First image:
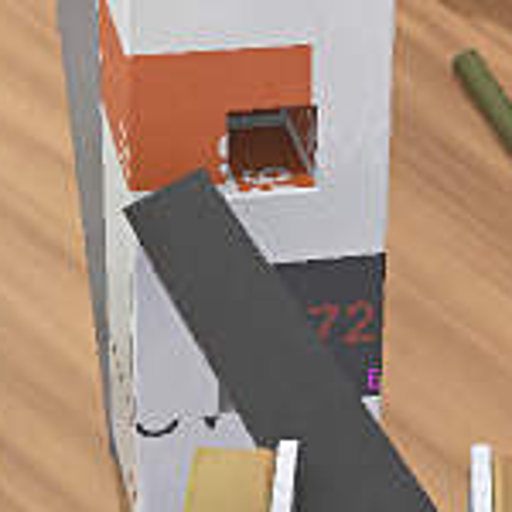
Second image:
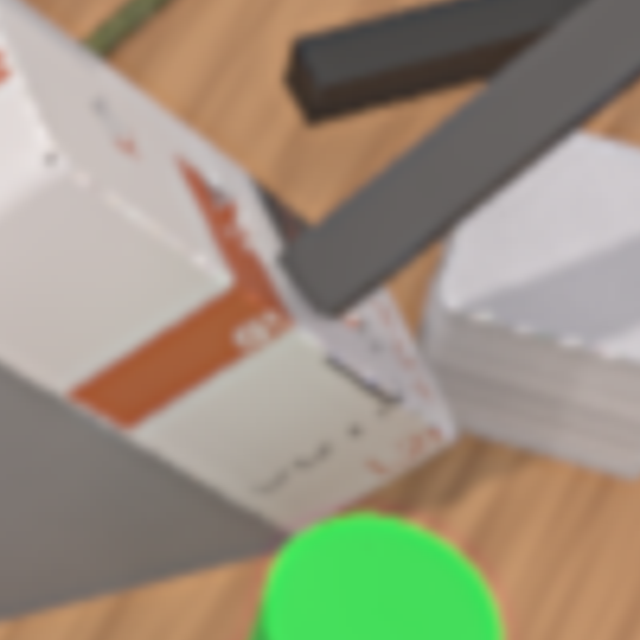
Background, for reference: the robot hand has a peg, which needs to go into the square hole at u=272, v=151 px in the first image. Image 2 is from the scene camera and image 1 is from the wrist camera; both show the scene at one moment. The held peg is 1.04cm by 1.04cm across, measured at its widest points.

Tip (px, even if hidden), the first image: x=177, y=219
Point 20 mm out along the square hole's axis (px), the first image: x=308, y=229
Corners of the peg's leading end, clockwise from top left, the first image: x=127, y=208, x=197, y=171, x=226, y=229, x=158, y=266
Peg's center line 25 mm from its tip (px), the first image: x=244, y=324
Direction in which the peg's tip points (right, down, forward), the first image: [-0.43, -0.42, 0.80]
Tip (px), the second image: x=304, y=291
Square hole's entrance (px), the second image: x=232, y=214
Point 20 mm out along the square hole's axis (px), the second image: x=363, y=128
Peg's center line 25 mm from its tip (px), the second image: x=460, y=166
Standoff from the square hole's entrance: 2.4 mm
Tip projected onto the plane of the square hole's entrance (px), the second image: x=289, y=301
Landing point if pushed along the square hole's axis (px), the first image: x=174, y=209
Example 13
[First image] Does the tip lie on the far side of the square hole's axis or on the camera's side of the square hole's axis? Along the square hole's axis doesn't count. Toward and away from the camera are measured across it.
Far side
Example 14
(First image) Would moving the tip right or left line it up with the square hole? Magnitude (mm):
13.2 mm right
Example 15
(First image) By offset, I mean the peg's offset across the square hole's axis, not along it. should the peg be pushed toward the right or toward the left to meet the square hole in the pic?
toward the right
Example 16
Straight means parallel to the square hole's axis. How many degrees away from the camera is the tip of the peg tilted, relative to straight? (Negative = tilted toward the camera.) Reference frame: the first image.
-3°
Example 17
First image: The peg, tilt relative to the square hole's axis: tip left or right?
Left
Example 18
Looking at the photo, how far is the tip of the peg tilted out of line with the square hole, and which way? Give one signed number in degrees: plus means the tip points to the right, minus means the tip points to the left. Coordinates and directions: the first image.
-7°
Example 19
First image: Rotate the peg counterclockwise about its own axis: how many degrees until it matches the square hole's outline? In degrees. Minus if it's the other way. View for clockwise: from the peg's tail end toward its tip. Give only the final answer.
-22
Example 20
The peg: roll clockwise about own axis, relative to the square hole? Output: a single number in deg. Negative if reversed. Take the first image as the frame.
-22
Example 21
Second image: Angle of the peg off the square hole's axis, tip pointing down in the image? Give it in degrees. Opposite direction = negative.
6
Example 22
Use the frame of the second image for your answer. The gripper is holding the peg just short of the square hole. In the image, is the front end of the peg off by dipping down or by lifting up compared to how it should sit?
down
